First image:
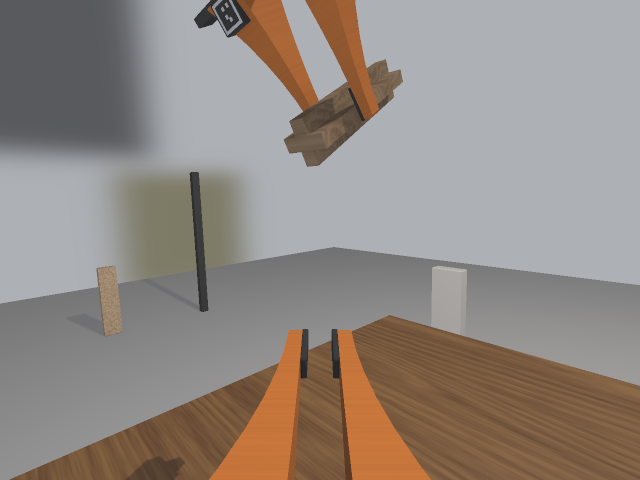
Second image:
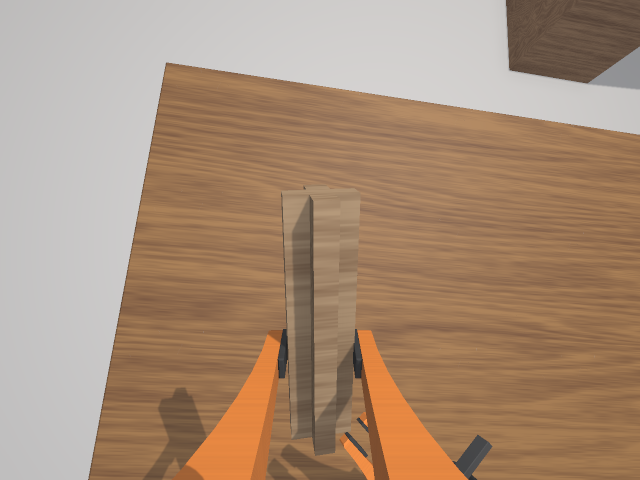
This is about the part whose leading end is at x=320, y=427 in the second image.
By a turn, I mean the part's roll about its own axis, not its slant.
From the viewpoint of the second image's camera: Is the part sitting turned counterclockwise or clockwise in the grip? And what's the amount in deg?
Counterclockwise, 9°
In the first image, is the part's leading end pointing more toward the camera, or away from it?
Toward
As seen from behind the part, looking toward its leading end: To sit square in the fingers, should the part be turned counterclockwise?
No
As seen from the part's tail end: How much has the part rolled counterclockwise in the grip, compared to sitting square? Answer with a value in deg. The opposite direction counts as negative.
9
